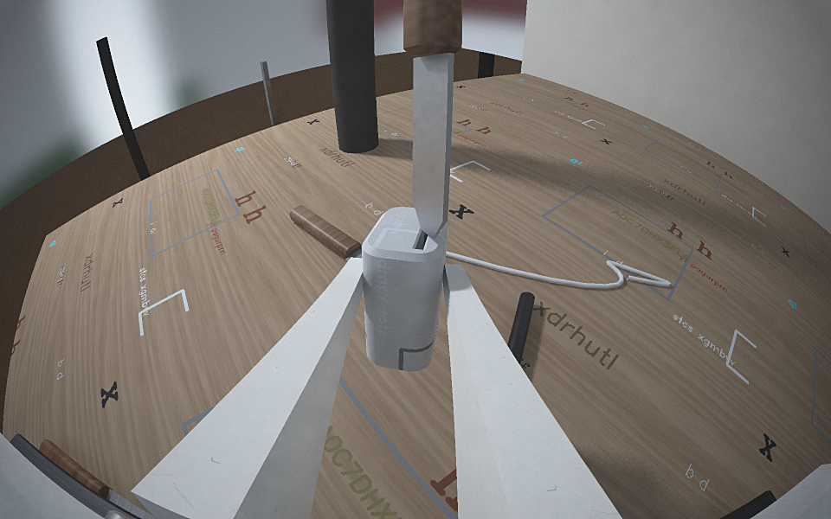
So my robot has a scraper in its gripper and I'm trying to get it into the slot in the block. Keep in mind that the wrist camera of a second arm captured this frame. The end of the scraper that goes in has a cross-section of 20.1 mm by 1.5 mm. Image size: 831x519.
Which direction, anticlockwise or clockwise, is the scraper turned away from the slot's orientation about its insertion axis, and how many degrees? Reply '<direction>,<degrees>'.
anticlockwise,33.8
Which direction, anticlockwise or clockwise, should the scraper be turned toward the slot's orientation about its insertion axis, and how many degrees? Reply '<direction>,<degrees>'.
clockwise,33.8
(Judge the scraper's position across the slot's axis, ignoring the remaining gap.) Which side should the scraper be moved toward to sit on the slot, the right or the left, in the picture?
left
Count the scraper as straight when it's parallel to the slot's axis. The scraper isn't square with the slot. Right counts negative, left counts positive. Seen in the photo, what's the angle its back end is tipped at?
1.8°
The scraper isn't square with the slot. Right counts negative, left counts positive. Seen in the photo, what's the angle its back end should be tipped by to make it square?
-1.8°
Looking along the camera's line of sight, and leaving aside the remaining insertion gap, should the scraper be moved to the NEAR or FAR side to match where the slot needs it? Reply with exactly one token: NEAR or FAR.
FAR
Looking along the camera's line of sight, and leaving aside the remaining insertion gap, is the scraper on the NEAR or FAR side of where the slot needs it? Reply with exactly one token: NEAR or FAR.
NEAR
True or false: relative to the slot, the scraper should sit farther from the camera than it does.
True
